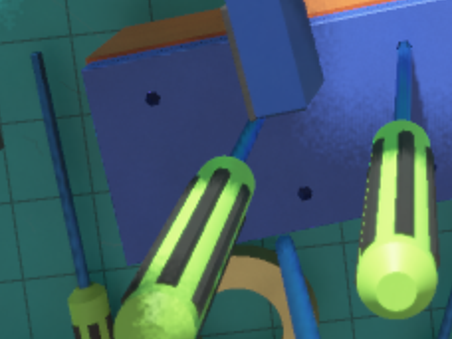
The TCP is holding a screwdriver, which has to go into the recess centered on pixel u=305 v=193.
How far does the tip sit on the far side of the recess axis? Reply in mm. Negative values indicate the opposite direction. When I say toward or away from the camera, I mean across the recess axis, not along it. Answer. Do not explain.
-22.4

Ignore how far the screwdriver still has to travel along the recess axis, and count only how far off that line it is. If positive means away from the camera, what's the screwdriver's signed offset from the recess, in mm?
-22.4 mm

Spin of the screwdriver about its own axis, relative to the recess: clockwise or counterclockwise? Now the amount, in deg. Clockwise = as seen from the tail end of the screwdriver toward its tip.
Unclear from this view: probably between 31° clockwise and 5° counterclockwise. A closer look or another angle would help.

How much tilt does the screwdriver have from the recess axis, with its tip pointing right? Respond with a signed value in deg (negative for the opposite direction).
-10

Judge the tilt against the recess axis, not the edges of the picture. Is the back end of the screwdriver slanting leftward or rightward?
It slants rightward.

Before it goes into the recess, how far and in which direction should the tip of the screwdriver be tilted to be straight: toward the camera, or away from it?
10° toward the camera
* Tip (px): (284, 242)
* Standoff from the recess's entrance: 74.6 mm
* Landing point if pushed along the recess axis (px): (321, 114)
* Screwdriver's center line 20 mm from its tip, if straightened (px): (268, 296)
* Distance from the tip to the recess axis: 22.4 mm
